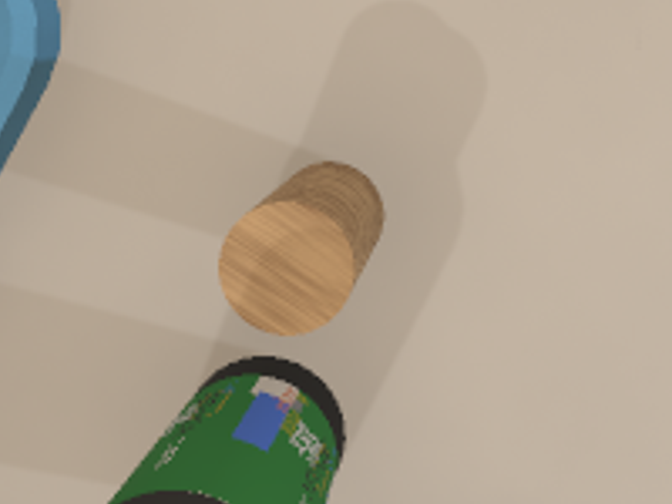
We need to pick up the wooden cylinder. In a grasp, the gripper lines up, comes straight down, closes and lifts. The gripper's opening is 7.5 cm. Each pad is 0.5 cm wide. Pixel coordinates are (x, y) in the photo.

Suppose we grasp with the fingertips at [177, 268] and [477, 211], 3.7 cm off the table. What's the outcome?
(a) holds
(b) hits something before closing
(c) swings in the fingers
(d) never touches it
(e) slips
a
